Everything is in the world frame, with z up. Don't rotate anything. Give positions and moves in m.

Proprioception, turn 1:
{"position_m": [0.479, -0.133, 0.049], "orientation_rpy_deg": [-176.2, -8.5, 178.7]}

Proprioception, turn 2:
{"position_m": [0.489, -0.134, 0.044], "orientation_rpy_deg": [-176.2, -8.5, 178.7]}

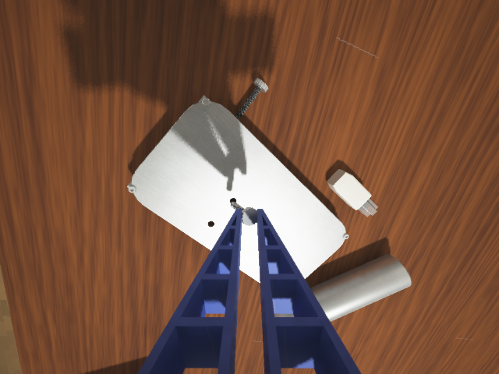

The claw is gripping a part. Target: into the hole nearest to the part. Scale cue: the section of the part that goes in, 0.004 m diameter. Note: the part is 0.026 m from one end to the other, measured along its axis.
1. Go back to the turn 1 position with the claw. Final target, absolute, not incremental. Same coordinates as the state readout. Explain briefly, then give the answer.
Now at [0.489, -0.134, 0.044]
Move by [-0.010, 0.001, 0.005]
x: 0.489 - 0.010 = 0.479
y: -0.134 + 0.001 = -0.133
z: 0.044 + 0.005 = 0.049
Answer: [0.479, -0.133, 0.049]
